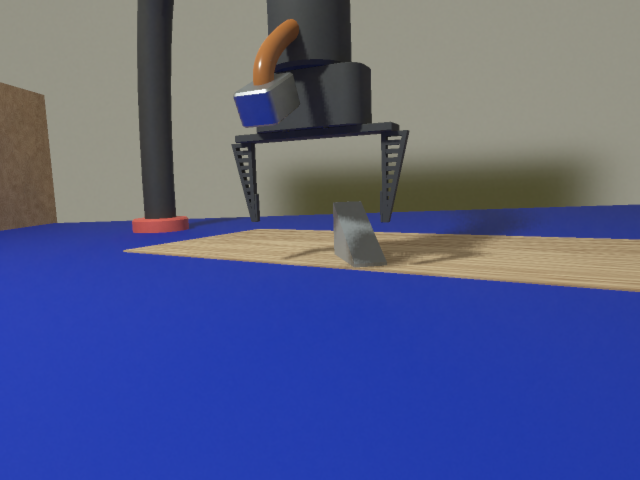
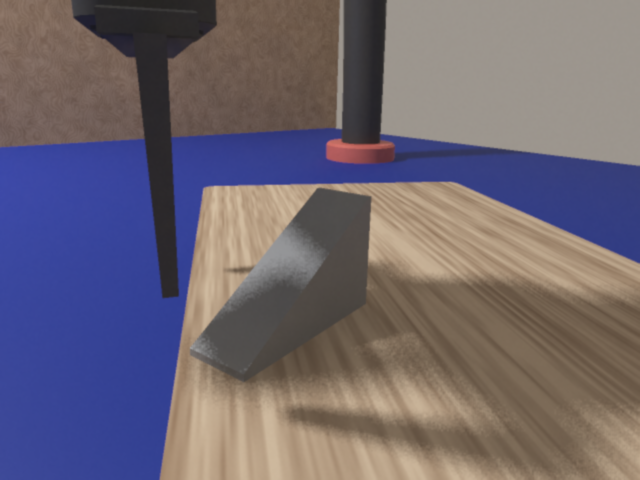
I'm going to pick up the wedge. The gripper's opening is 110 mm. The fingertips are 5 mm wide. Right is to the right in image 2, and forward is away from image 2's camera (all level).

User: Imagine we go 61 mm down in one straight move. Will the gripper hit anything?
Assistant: Yes.
